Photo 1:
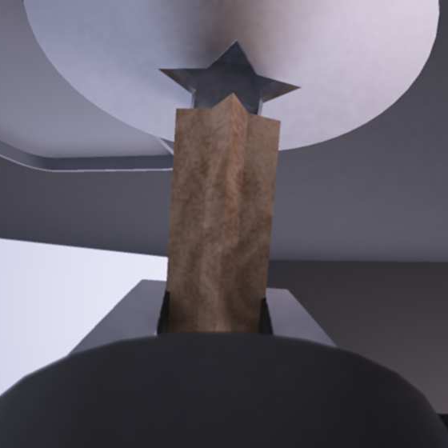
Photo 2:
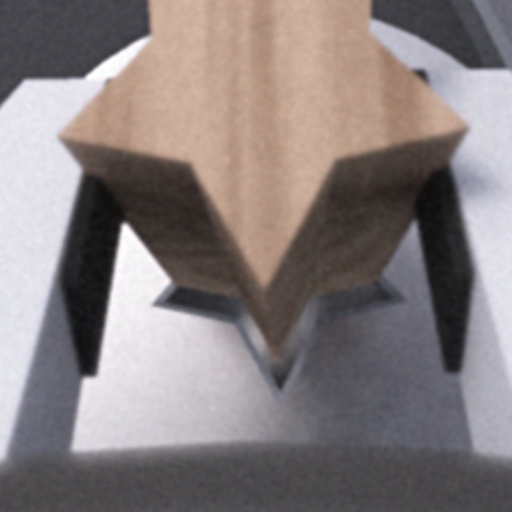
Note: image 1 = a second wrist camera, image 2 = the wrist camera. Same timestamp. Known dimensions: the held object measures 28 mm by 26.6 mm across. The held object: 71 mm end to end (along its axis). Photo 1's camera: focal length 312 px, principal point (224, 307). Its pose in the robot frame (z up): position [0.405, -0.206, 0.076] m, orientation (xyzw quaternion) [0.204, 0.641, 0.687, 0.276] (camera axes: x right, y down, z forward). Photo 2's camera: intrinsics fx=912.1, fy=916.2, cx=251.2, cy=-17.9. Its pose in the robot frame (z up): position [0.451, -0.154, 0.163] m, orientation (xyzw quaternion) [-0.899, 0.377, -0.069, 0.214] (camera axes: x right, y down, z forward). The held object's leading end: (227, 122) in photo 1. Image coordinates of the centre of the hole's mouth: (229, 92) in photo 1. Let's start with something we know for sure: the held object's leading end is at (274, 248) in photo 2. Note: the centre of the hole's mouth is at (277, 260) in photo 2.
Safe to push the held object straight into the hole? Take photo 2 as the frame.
Yes. It's lined up and straight, so guide it straight in.
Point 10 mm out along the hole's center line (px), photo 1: (226, 129)
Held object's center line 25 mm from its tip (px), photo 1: (221, 214)
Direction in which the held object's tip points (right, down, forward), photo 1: [0.07, -0.99, -0.10]
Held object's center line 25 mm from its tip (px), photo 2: (271, 209)
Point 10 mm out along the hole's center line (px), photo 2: (276, 248)
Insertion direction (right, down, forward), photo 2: [0.04, 0.44, 0.90]
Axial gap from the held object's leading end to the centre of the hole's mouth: 0.80 cm
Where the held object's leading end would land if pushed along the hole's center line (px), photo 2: (275, 258)
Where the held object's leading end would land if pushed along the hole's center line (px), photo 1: (229, 92)

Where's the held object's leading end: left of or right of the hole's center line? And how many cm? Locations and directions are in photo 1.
0.02 cm right
